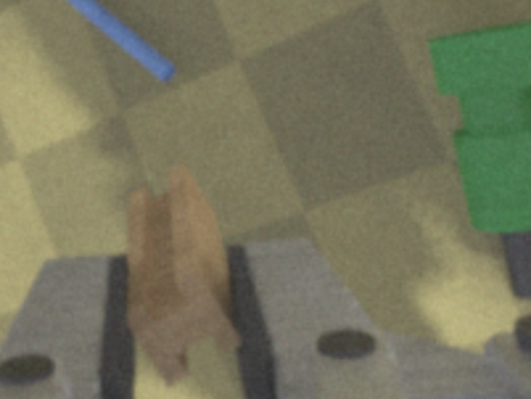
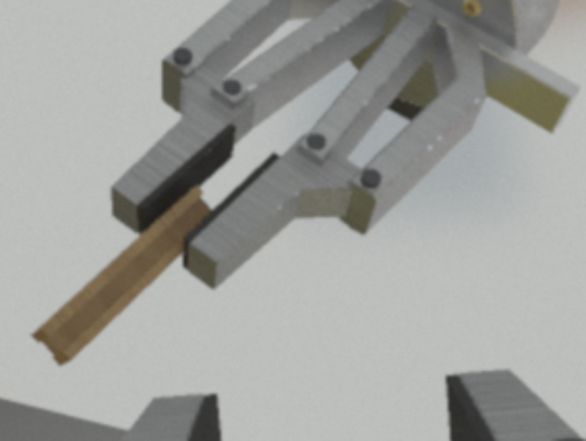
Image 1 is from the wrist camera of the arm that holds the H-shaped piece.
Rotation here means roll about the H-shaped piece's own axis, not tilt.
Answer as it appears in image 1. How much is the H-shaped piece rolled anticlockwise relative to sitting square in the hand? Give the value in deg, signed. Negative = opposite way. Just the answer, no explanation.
27.3

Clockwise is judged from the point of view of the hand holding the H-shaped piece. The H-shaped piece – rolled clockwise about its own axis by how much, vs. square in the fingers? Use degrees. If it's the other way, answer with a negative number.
-27.3

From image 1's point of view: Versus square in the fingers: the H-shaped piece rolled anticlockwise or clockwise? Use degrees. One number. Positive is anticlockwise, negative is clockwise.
27.3

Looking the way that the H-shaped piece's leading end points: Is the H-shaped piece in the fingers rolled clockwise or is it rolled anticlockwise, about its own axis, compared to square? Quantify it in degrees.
27.3° anticlockwise
